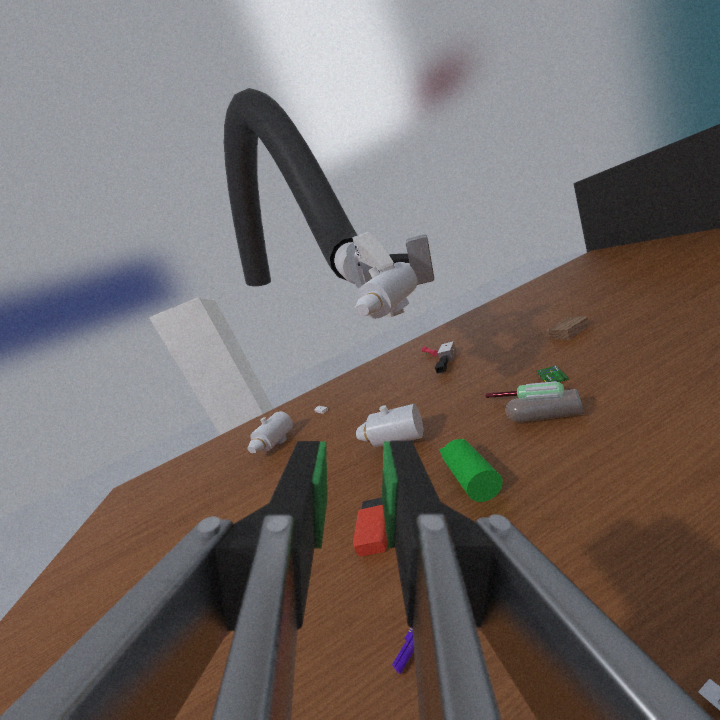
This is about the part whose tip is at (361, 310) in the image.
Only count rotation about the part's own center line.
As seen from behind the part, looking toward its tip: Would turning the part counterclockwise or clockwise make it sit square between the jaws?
counterclockwise
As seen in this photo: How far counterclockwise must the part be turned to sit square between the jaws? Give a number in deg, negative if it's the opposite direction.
-19
